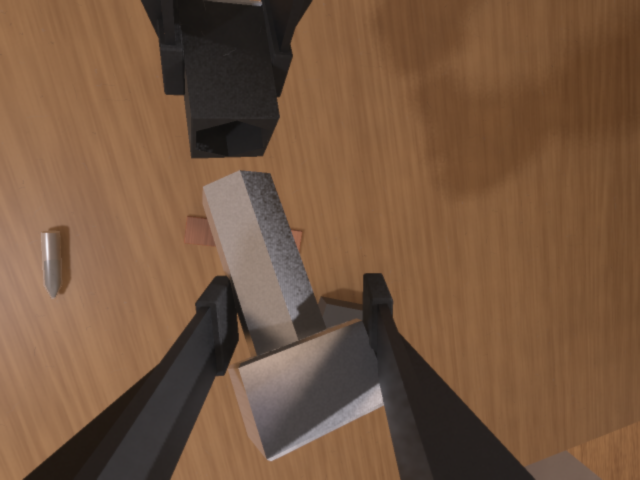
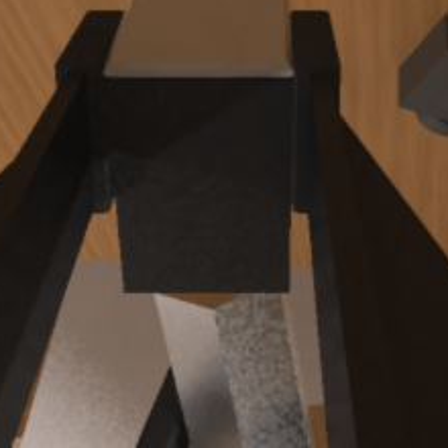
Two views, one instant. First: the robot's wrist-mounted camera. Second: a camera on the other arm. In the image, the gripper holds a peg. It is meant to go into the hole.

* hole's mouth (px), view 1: [232, 140]
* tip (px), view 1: [235, 188]
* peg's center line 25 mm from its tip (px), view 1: [259, 256]
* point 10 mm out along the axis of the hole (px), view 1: [236, 169]
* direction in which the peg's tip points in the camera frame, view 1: [-0.34, -0.92, 0.20]
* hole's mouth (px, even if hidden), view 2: [212, 229]
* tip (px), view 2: [217, 260]
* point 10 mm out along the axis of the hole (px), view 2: [213, 273]
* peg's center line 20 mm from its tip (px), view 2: [235, 347]
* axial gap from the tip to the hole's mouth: 13.9 mm
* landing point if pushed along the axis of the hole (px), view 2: [215, 201]
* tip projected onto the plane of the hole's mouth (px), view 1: [230, 149]

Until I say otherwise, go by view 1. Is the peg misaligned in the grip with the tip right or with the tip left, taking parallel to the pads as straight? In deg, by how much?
19° left

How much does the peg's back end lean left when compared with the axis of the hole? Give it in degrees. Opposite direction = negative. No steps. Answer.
-10

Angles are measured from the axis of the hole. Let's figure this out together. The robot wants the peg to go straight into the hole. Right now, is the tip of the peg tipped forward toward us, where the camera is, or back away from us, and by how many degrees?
Back away from us, 5 degrees.

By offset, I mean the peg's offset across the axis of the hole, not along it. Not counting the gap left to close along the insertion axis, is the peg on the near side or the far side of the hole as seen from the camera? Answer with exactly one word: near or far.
far

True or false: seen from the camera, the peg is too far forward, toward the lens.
False

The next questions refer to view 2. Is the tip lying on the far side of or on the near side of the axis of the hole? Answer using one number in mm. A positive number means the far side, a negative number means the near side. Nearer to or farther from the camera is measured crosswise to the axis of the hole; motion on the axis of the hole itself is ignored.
7.2

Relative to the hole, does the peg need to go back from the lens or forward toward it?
Forward toward the lens, 7.2 mm.
